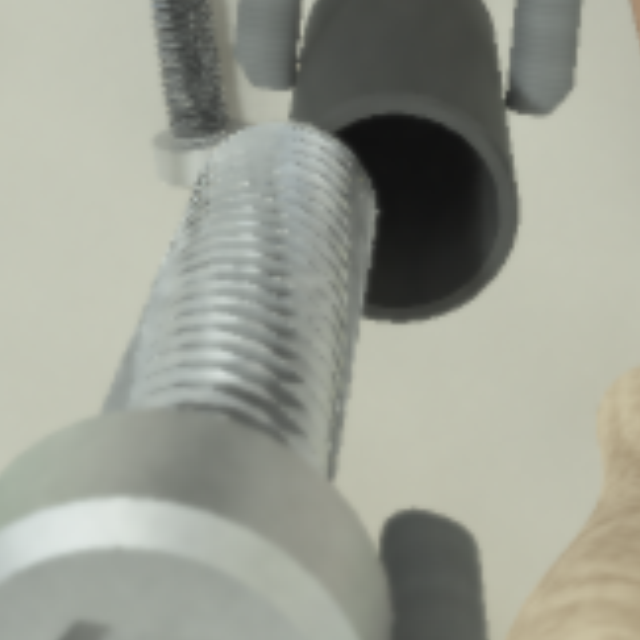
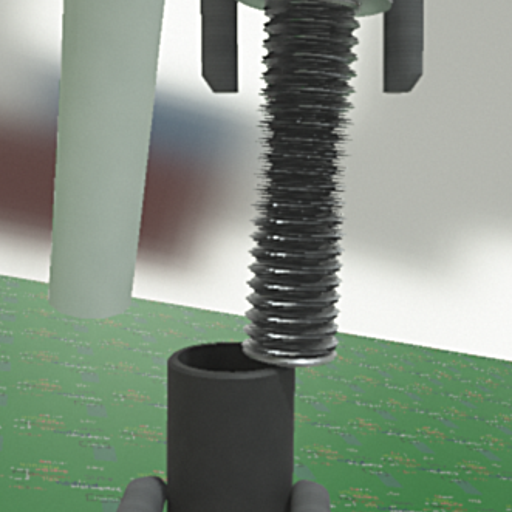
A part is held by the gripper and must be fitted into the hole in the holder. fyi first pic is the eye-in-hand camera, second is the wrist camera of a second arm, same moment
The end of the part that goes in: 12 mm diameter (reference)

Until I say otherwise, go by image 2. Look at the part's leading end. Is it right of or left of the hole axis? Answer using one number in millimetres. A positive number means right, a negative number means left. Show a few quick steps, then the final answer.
Leading end at (289, 354), hole at (231, 356)
Gap along the axis ≈ 0.4 mm
Pushed straight in, it lands at (289, 358)
Its miss has a component of 57.8 px right
Scale that way ≈ 8.09 px/mm
Offset = 57.8 / 8.09 = 7.1 mm
So: 7.1

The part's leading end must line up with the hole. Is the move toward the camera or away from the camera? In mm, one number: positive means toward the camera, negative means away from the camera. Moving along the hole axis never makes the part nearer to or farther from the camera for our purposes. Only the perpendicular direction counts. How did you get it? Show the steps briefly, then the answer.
Image 2: leading end at (289, 354), hole at (231, 356)
Image 1: leading end at (285, 203), hole at (396, 211)
Let g be the gap along the axis, d the offset away from image 2's camera, and s the offset to the right in image 2
s ≈ 7.1 mm
In image 2 it looks 0.2 mm out along the axis: 0.96 g + 0.27 d - 0.01 s = 0.2
In image 1 it looks -0.3 mm out along the axis: 0.4 g + 0.92 d - 0.02 s = -0.3
Solving: g = 0.4 mm, d = -0.3 mm
So: -0.3

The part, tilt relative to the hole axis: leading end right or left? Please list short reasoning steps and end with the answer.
Leading end at (289, 354)
30 mm back along its center line: (305, 110)
If it were straight, that would be at (294, 109)
The difference has a component of 11.6 px right
At about 8.33 px/mm, that's 11.6 / 8.33 = 1.4 mm
Its rear end leans asin(1.4 / 30) = 3° that way, so its leading end points left
So: left

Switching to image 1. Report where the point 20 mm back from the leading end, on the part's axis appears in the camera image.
(243, 353)

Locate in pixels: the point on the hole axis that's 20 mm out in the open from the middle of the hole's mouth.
(393, 362)

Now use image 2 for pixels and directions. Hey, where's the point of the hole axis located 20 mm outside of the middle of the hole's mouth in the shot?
(233, 195)

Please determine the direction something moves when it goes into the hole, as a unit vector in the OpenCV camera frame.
[-0.02, 1.00, 0.09]

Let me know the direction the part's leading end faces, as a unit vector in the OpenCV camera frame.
[-0.06, 0.99, 0.08]

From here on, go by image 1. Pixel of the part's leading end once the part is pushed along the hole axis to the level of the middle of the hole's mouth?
(285, 201)

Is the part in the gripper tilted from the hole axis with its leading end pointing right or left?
right

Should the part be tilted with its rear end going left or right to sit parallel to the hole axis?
right
